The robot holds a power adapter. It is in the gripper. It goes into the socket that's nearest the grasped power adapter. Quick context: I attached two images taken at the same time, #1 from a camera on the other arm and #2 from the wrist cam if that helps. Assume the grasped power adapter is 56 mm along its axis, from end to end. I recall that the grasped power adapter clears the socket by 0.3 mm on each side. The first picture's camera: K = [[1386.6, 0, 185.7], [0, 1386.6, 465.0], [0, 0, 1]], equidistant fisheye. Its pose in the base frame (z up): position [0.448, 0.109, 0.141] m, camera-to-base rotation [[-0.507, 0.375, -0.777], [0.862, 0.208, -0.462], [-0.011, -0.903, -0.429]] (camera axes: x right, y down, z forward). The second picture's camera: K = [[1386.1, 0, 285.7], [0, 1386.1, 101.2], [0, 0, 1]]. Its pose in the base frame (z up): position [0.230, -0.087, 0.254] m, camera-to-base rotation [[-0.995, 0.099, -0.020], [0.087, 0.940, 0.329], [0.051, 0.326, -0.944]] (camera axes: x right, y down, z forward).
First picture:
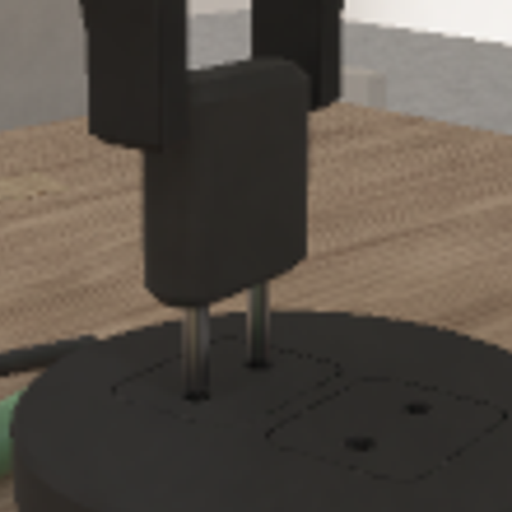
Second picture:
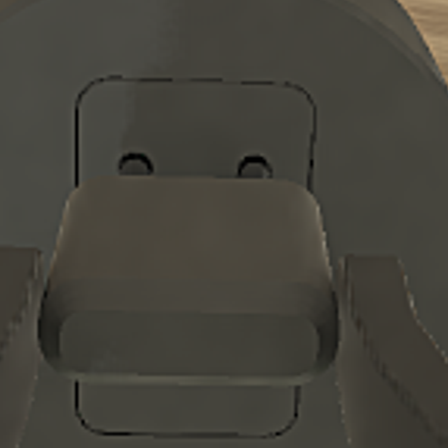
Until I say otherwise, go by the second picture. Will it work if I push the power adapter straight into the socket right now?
Yes. It's lined up and straight, so guide it straight in.
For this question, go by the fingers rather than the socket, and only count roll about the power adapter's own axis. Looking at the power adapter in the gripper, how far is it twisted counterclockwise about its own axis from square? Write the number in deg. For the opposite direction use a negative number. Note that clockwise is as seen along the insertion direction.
0
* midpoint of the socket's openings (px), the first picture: [228, 379]
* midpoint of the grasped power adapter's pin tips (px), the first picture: [228, 374]
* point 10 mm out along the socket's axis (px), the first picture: [228, 328]
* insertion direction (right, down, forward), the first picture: [0.01, 0.90, 0.43]
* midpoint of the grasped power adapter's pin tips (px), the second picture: [194, 172]
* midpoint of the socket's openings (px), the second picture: [194, 169]
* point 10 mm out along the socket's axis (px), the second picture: [193, 194]
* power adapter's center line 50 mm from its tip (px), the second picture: [190, 320]
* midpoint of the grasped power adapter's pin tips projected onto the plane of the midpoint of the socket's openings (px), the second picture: [194, 169]
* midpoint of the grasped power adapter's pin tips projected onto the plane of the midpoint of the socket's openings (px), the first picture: [228, 379]
